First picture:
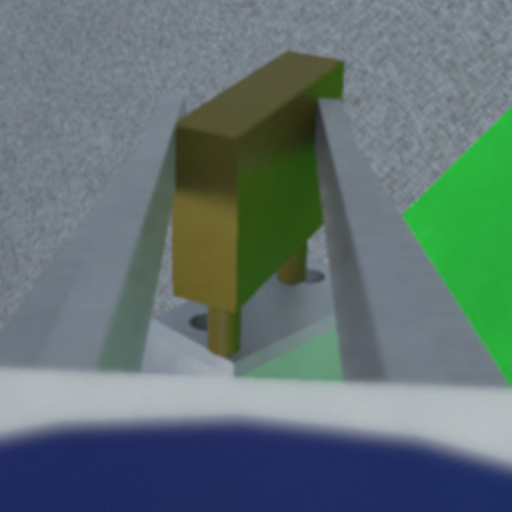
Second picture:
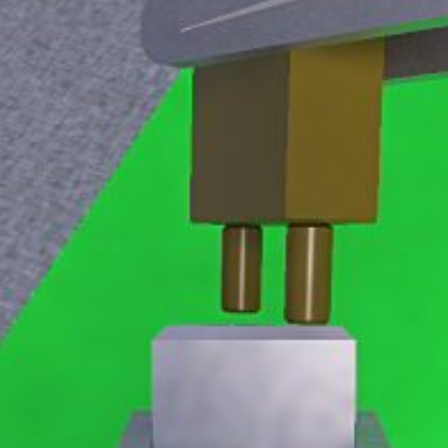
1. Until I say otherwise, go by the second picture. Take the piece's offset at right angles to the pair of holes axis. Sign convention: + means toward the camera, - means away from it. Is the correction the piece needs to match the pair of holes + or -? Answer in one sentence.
The correction is -.
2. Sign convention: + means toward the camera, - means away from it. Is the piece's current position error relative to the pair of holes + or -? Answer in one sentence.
The error is +.
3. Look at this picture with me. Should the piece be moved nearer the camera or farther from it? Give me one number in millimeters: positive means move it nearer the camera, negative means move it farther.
-6 mm
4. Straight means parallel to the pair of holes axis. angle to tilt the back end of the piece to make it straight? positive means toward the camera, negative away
-2°
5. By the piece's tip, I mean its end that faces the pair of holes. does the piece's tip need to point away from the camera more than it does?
no
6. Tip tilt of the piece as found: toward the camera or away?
As found, the tip is tilted 2° away from the camera.
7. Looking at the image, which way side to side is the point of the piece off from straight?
Left
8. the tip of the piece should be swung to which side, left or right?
right
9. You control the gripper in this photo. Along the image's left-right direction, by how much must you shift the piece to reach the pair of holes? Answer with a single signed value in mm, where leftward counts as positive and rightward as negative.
+5 mm
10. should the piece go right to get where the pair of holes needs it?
no
